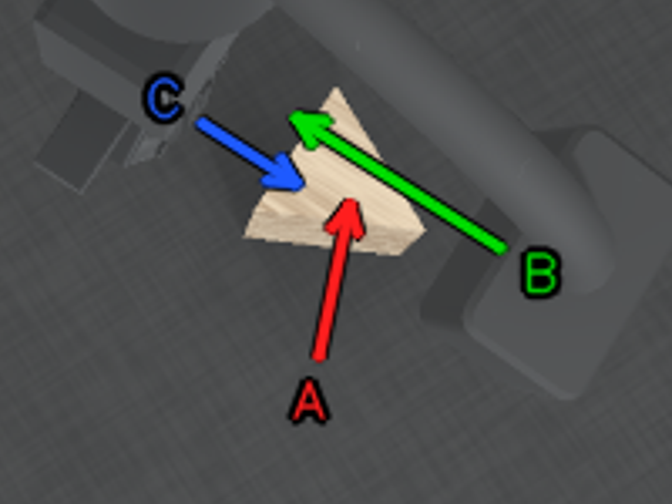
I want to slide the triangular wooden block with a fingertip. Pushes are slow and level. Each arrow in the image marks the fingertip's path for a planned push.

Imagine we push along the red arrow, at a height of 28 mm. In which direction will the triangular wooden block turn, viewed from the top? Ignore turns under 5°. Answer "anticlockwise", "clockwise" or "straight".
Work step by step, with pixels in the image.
The push goes from (318, 356) to (350, 204).
In the image, it goes mostly up.
The center of mass is at (328, 191). Projected to the push's height, it's at (331, 186).
The push's line passes right of the center of mass.
Pushing up, right of the center of mass, turns it counterclockwise.
Answer: anticlockwise
